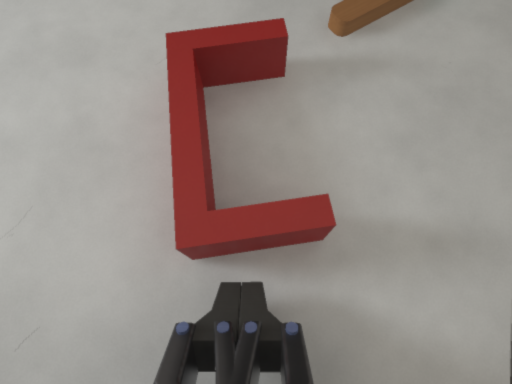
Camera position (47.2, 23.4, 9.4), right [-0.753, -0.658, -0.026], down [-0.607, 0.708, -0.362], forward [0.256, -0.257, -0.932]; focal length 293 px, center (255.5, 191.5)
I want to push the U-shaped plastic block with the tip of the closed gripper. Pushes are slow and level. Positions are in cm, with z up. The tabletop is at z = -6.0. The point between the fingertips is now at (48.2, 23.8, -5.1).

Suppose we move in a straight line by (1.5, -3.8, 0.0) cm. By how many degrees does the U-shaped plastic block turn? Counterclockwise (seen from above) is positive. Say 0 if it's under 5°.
8
